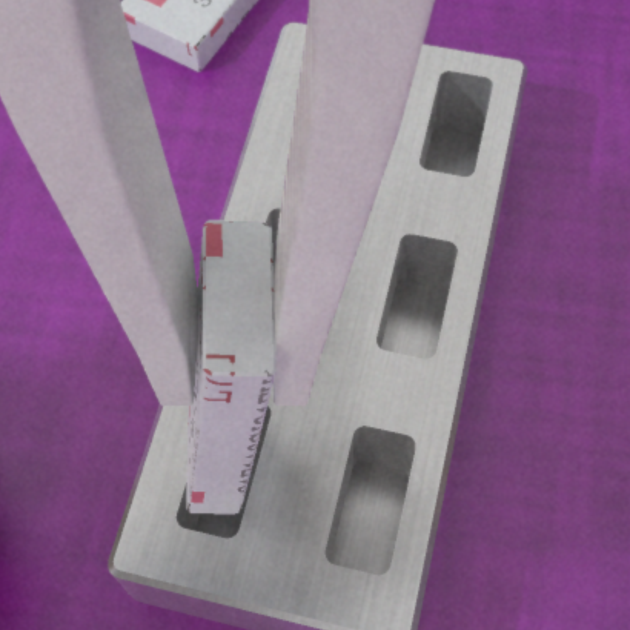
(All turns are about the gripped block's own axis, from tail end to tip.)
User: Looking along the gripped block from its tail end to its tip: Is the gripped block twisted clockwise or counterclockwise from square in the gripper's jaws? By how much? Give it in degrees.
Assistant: Counterclockwise, 2 degrees
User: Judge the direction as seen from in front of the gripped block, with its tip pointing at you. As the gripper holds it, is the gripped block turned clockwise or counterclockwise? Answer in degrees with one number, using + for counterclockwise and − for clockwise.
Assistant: -2
